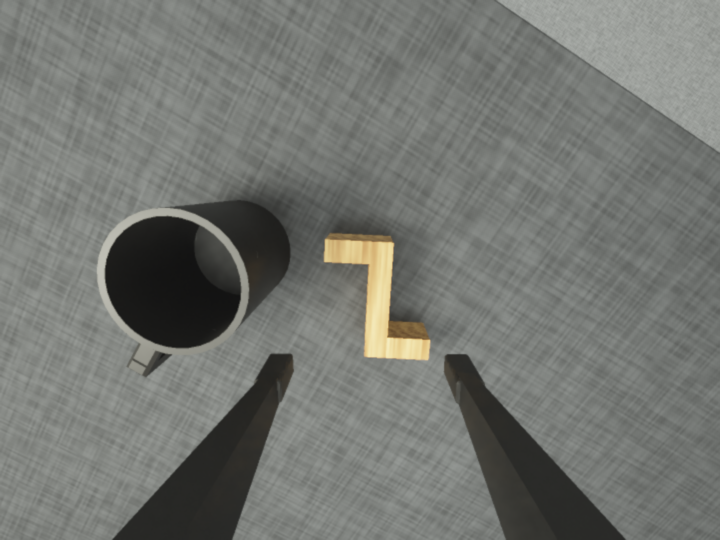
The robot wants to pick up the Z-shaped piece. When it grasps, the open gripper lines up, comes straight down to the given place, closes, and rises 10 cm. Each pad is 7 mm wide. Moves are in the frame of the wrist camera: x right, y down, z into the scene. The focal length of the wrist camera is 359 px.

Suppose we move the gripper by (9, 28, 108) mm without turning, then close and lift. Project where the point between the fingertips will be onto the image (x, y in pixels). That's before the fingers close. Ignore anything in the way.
(377, 363)

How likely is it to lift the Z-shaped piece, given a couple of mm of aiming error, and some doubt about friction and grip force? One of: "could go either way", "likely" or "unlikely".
unlikely
